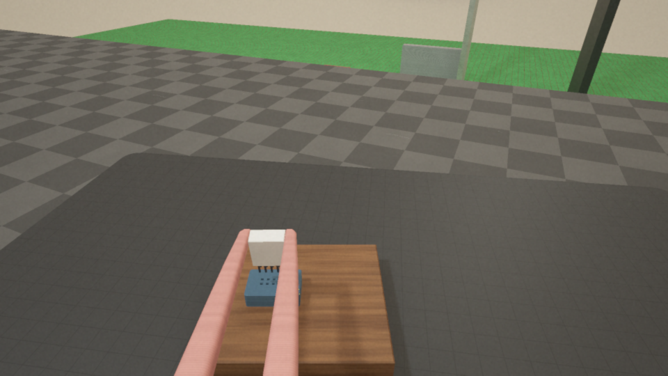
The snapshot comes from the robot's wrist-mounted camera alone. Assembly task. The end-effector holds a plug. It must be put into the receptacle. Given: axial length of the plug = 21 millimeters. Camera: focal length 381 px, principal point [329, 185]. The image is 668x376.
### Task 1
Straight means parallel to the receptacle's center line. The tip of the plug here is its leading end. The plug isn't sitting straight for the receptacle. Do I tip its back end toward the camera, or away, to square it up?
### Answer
Away
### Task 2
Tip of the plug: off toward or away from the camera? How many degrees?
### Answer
Away, 9°
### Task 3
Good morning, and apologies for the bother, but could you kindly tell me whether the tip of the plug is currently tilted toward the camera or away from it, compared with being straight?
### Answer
Away
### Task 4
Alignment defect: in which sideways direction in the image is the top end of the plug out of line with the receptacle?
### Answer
Left
